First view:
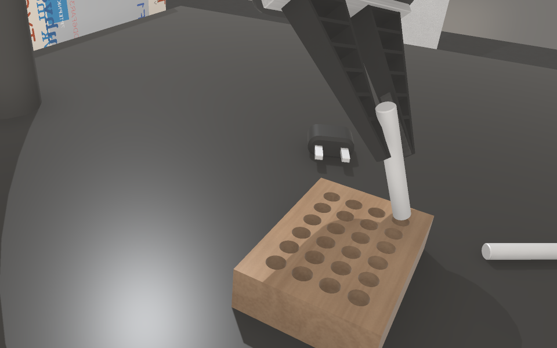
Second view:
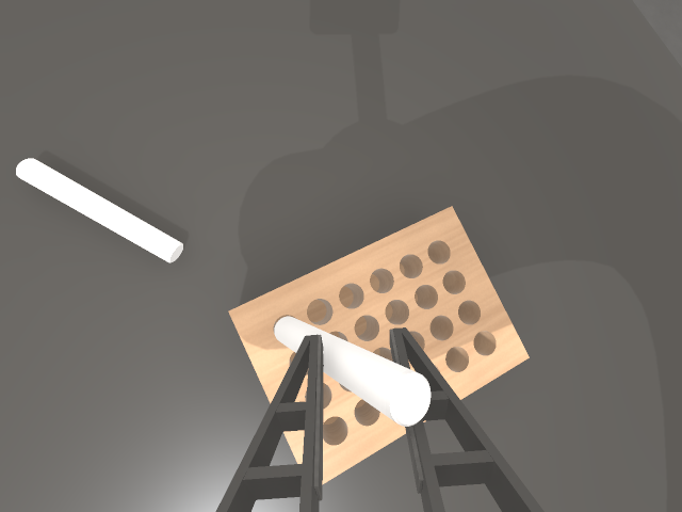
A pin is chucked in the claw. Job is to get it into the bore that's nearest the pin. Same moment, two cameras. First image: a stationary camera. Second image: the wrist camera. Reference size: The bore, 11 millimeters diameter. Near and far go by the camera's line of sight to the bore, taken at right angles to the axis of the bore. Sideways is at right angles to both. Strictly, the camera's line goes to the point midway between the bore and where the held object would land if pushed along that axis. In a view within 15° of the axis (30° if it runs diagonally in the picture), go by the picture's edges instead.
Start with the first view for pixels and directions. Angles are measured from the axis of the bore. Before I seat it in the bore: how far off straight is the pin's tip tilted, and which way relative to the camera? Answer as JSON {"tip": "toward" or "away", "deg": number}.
{"tip": "away", "deg": 13}
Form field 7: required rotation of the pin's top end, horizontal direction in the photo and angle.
Right, 17°
